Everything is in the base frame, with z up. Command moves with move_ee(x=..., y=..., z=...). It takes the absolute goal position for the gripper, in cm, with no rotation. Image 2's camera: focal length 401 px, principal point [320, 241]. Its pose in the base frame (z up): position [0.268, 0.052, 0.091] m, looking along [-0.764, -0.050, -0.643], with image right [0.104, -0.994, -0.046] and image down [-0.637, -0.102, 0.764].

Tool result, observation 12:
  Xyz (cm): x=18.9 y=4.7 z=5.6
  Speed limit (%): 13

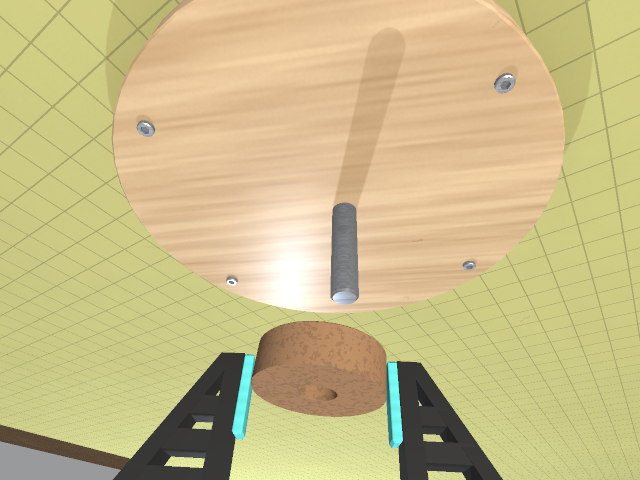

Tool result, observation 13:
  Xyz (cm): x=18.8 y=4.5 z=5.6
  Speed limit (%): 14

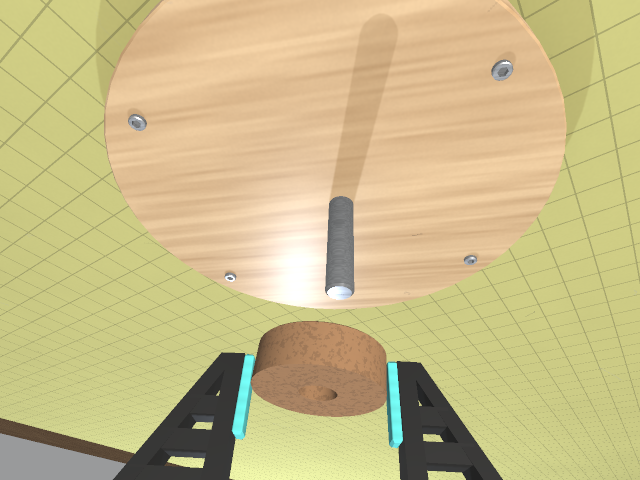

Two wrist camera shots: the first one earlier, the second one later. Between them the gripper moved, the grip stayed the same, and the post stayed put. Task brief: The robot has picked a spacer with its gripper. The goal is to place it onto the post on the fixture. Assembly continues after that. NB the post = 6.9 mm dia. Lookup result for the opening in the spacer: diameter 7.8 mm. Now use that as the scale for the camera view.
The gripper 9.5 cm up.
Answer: move_ee(x=18.8, y=4.5, z=15.1)
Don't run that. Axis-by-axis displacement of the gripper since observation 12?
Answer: x=-0.1 y=-0.2 z=0.0
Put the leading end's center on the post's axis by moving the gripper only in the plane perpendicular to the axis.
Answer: move_ee(x=19.0, y=4.2, z=5.6)
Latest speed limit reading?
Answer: 14%
